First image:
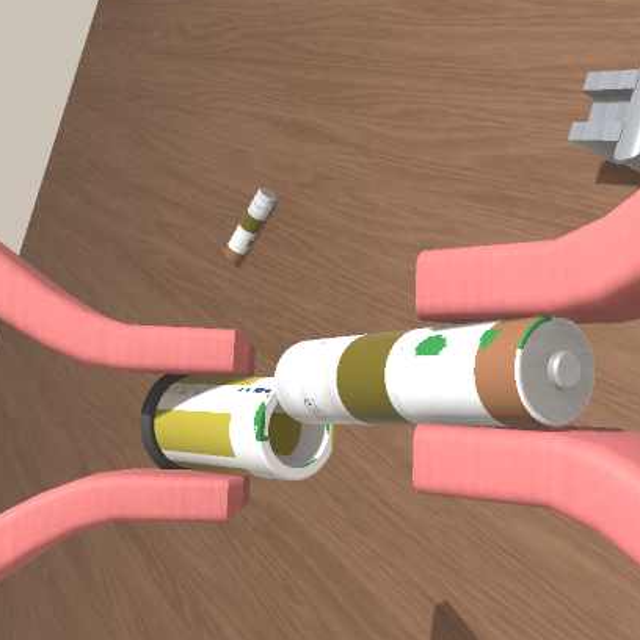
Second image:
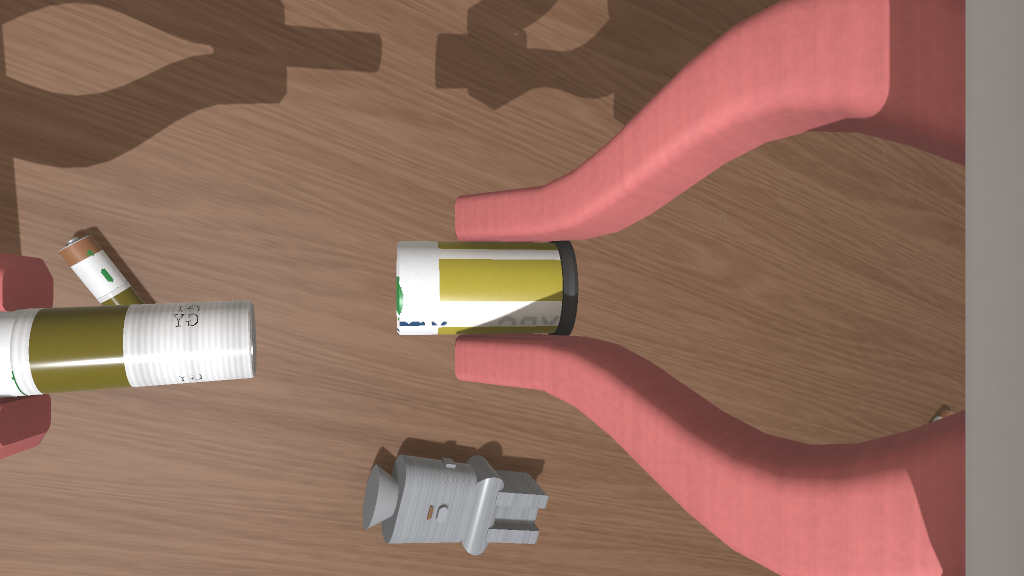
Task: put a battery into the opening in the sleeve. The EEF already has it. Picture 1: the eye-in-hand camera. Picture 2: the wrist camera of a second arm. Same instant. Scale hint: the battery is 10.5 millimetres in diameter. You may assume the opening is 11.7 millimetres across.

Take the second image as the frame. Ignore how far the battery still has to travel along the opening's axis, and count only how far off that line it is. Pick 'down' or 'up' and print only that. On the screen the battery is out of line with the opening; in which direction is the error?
down
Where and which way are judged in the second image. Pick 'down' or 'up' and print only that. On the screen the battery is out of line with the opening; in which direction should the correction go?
up
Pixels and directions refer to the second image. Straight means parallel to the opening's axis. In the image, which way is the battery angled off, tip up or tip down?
Tip up
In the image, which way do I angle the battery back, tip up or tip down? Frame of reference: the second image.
Tip down
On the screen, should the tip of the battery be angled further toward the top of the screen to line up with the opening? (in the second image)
No
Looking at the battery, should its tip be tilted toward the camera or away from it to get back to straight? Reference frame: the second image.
toward
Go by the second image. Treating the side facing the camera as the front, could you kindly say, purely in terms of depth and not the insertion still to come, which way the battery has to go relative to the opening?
Toward the back
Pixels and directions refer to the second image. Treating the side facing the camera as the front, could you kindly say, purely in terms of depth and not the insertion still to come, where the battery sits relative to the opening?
In front of it
